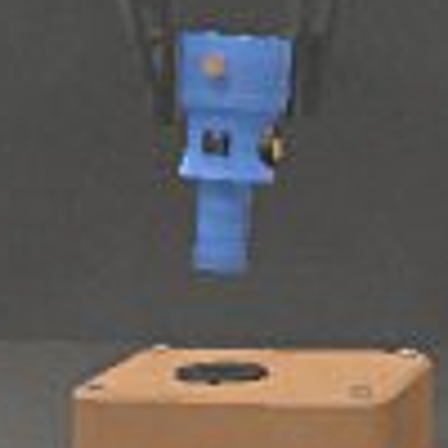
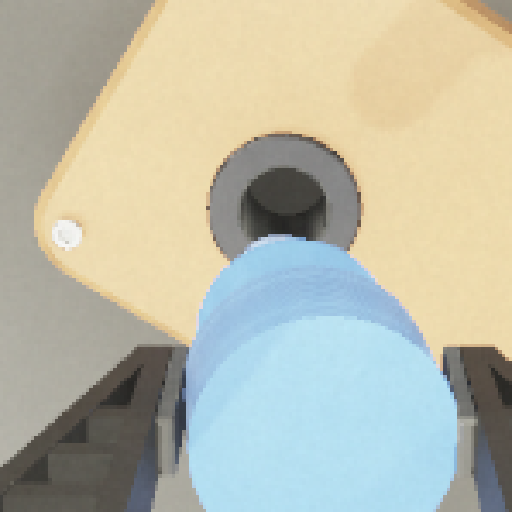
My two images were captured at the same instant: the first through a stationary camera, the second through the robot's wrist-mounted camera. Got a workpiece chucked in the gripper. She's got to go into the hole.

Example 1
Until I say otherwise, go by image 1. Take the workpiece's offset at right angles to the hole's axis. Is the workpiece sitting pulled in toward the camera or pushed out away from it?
Pulled in toward the camera, 1.9 mm.
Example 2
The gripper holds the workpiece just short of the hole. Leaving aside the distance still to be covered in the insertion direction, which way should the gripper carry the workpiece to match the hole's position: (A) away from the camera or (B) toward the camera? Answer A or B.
A
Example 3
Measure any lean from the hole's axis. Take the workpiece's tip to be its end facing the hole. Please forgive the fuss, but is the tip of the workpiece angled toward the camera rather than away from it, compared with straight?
Yes
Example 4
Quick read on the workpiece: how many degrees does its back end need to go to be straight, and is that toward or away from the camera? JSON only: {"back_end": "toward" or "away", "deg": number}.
{"back_end": "toward", "deg": 2}
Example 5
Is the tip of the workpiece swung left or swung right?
It's swung left.
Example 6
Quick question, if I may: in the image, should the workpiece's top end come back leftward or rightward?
It should come back 6° leftward.
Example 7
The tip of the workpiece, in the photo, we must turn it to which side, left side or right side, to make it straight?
right
